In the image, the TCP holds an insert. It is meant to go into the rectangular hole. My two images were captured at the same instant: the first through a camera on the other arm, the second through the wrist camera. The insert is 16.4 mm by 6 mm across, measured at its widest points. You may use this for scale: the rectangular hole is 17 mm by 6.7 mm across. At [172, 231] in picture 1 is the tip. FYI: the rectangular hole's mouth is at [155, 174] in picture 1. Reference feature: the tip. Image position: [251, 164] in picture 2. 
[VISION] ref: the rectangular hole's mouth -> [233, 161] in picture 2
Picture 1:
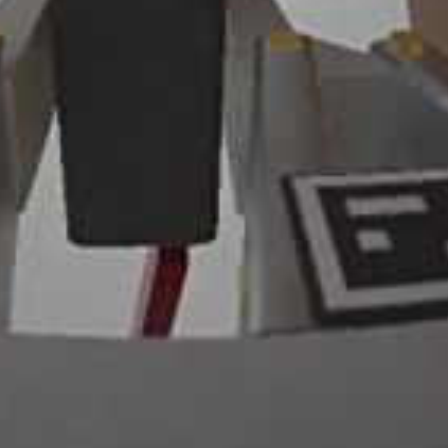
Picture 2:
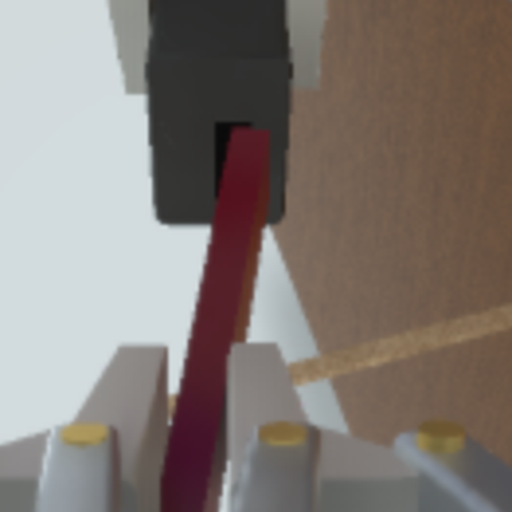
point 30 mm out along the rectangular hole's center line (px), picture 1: [156, 289]
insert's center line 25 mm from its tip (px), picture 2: [231, 278]
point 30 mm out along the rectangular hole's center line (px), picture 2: [234, 273]
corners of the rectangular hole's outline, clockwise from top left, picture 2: [215, 122], [252, 122], [250, 198], [215, 198]
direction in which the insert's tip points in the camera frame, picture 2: [0.14, -0.82, 0.56]
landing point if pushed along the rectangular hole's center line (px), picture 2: [250, 134]
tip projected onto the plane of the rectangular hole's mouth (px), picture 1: [172, 192]

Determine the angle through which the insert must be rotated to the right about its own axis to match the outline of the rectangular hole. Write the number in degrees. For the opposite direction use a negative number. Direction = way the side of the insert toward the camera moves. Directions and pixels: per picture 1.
1.8

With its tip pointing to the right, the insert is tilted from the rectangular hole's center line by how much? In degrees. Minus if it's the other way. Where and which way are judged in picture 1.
8.5

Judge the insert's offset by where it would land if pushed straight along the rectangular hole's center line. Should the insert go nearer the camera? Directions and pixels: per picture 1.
No

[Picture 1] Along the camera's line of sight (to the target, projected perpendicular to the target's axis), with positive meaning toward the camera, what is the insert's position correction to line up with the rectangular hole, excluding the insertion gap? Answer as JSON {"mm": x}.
{"mm": -5.9}

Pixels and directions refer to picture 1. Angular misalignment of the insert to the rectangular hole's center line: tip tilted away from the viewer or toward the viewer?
toward

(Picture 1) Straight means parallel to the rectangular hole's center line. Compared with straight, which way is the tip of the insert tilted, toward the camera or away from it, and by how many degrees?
Toward the camera, 7.9°

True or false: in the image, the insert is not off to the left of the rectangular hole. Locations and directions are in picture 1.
True

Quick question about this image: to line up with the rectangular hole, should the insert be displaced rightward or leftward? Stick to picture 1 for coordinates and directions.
It should be displaced leftward.

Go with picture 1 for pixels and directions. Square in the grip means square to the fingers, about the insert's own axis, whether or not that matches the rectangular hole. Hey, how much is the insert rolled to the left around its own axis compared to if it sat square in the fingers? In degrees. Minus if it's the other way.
1.7
